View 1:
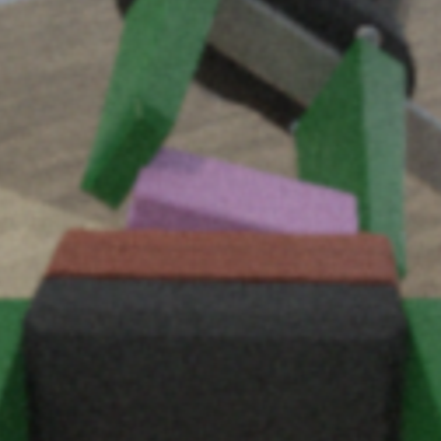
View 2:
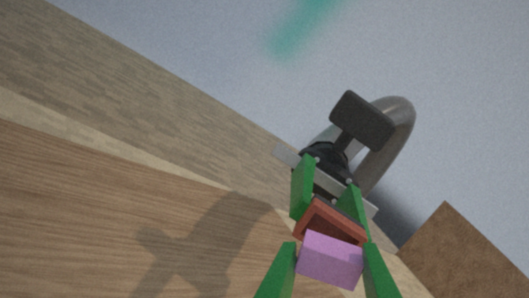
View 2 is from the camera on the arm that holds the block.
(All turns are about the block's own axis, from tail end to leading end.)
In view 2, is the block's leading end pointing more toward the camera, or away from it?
Away
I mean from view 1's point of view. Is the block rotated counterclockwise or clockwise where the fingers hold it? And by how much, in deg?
19° counterclockwise
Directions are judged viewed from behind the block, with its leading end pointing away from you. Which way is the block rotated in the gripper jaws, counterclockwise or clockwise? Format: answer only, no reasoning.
Clockwise
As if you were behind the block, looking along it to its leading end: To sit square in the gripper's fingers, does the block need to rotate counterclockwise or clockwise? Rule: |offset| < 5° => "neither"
Counterclockwise
